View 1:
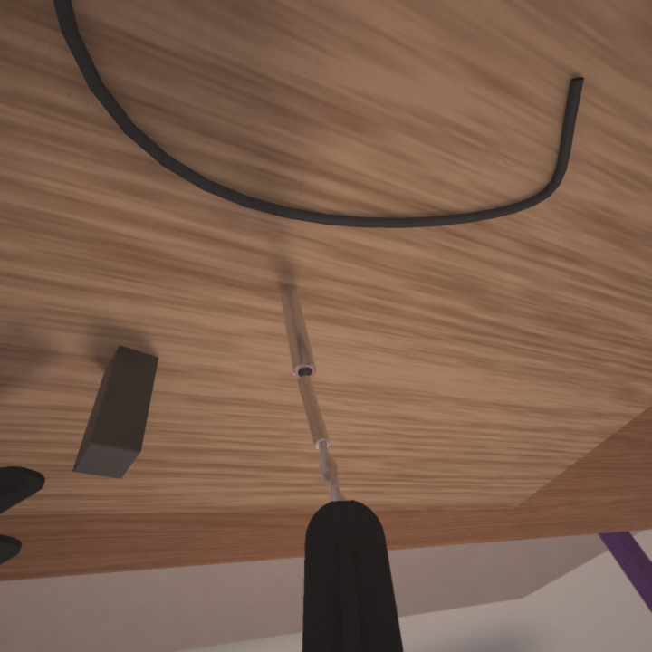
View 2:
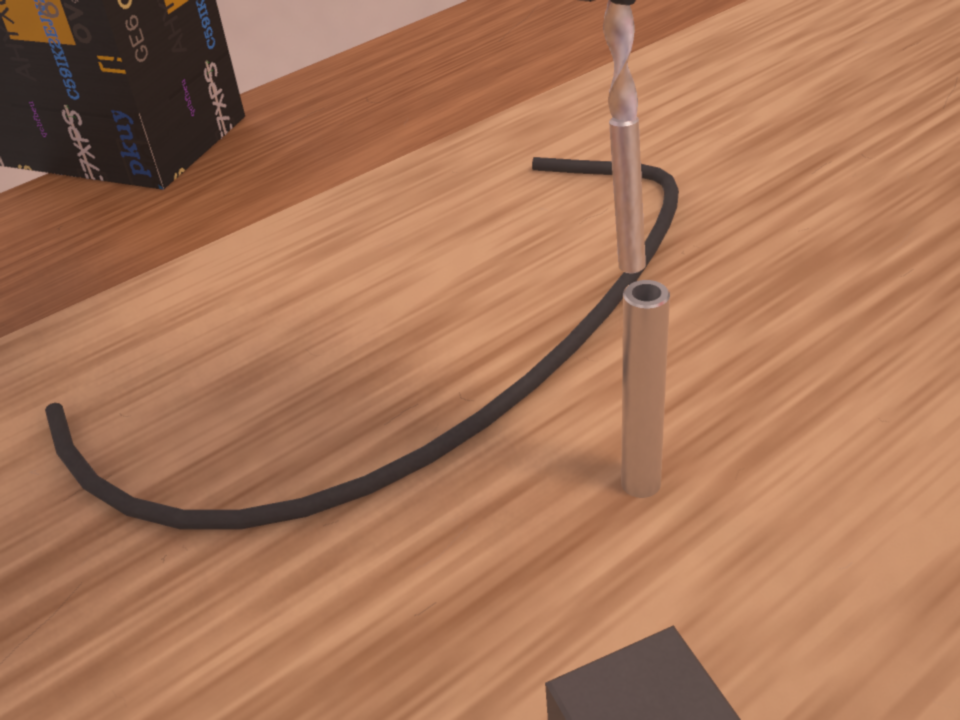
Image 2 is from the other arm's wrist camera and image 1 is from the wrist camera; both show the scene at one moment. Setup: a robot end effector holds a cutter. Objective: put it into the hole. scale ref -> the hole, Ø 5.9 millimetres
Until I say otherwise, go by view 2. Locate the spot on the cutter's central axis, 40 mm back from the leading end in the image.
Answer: [621, 70]

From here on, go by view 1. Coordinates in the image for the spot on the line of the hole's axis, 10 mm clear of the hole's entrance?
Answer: [308, 391]

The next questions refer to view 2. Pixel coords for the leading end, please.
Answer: [632, 267]

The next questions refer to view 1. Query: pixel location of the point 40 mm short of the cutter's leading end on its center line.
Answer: [329, 468]

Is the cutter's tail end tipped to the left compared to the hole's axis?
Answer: No

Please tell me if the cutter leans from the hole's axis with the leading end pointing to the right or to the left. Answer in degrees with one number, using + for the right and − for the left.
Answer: -3

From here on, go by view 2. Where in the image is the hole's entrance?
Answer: [646, 292]

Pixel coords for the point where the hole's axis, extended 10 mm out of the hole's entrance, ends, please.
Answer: [647, 251]

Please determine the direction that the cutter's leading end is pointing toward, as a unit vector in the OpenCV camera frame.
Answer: [0.13, 0.81, 0.57]

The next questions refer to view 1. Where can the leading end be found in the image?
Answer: [303, 379]

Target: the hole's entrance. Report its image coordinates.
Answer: [304, 372]

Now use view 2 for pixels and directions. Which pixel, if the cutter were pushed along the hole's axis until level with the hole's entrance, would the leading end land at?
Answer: [631, 292]

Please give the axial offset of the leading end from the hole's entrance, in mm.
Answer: 6.2 mm

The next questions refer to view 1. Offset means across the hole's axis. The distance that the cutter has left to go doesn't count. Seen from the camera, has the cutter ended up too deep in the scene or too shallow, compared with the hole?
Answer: Too shallow

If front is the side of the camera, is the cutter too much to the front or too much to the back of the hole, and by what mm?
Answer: Too much to the front, 2.8 mm.

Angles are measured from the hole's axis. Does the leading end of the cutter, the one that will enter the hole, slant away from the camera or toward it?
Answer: away

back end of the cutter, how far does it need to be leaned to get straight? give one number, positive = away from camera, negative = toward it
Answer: +5°

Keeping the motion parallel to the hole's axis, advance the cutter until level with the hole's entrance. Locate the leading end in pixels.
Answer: [301, 368]
